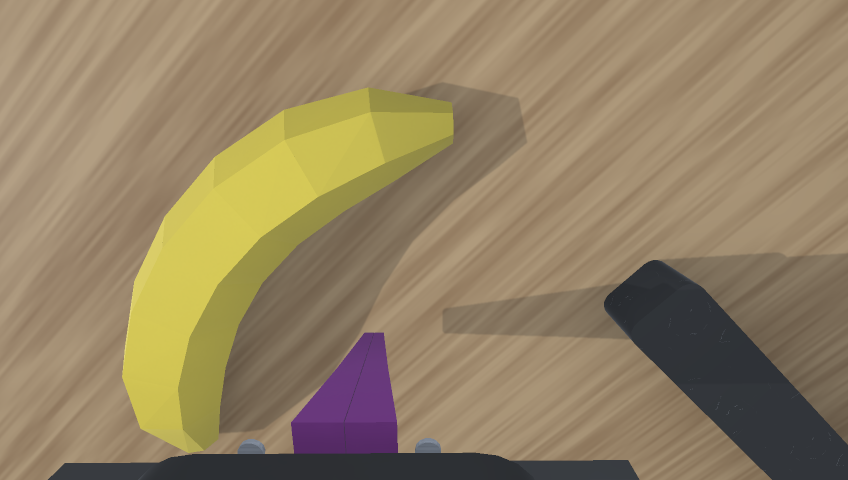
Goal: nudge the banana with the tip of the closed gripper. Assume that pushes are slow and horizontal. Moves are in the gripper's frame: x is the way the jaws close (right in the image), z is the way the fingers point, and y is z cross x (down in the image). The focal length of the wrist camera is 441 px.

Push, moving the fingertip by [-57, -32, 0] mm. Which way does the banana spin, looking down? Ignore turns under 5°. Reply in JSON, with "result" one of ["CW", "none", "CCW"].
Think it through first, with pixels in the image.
The push goes from [374, 344] to [186, 253].
In the image, it goes mostly left.
The center of mass is at [238, 263].
The push's line passes below the center of mass.
Pushing left, below the center of mass, turns it clockwise.
Answer: {"result": "CW"}

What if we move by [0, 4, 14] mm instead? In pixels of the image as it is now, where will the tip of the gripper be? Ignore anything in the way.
[379, 334]

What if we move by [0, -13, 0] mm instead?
[373, 308]
